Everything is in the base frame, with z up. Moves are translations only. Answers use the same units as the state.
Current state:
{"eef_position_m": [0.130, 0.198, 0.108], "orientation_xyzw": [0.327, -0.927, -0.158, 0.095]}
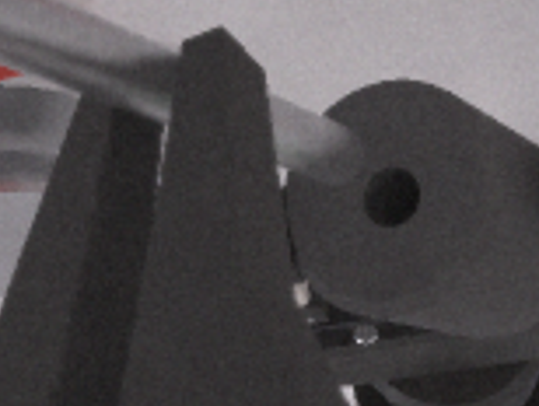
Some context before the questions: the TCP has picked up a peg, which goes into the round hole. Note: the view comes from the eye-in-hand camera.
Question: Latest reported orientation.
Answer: [0.327, -0.927, -0.158, 0.095]

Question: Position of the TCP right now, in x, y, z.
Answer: [0.130, 0.198, 0.108]
